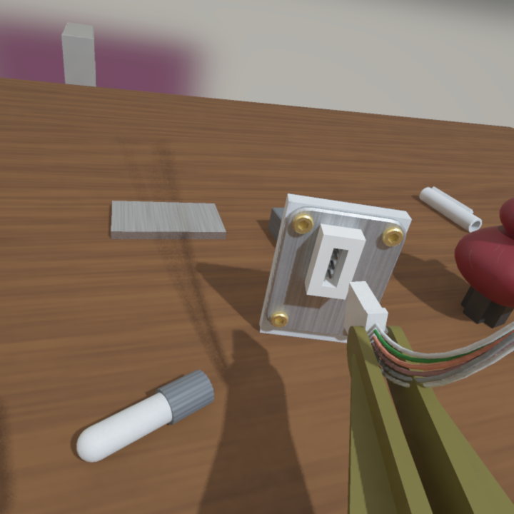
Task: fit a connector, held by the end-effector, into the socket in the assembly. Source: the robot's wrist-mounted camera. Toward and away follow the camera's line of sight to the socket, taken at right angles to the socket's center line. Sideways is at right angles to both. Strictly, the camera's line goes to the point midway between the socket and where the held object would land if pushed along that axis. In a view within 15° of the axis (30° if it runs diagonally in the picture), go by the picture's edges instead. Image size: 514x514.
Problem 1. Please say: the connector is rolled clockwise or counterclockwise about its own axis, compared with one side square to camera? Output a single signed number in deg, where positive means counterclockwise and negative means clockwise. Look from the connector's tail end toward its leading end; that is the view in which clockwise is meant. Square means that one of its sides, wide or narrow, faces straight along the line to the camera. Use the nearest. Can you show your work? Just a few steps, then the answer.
Across its leading end, its midline runs from (346, 304) to (361, 303)
Square to the camera, that would run from (346, 307) to (361, 299)
So it's rolled about 29° clockwise
Answer: -29
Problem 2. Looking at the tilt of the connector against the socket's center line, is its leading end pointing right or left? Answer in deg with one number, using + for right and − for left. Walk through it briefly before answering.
Leading end at (353, 303)
10 mm back along its center line: (365, 325)
If it were straight, that would be at (361, 327)
The difference has a component of 4.4 px right
At about 3.9 px/mm, that's 4.4 / 3.9 = 1.1 mm
Its tail end leans asin(1.1 / 10) = 6° that way, so its leading end points left
Answer: -6
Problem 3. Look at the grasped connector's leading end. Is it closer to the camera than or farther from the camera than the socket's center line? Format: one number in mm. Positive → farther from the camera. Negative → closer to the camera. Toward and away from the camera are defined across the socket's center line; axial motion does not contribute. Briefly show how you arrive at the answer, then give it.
Leading end at (353, 303), socket at (335, 268)
Gap along the axis ≈ 23.9 mm
Pushed straight in, it lands at (339, 258)
Its miss has a component of 8.8 px closer to the camera
Scale that way ≈ 2.46 px/mm
Offset = 8.8 / 2.46 = 3.6 mm
Answer: -3.6
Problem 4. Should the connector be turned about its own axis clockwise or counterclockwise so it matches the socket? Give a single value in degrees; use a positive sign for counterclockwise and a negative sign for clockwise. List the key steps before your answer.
Across its leading end, its midline runs from (346, 304) to (361, 303)
Matched to the socket, that would run from (346, 302) to (361, 304)
So it's rolled about 9° counterclockwise
Answer: -9
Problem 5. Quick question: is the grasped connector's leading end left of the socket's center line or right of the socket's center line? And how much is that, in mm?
2.3 mm right
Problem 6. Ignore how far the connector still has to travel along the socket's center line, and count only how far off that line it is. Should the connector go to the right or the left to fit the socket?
It should go to the left.
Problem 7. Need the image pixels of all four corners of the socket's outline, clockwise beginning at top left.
(333, 247), (348, 250), (336, 288), (321, 286)
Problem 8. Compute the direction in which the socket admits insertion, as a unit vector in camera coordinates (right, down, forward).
[0.00, -0.53, 0.85]
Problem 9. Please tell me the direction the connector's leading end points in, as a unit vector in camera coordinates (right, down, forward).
[-0.10, -0.48, 0.87]
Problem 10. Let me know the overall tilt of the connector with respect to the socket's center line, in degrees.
6
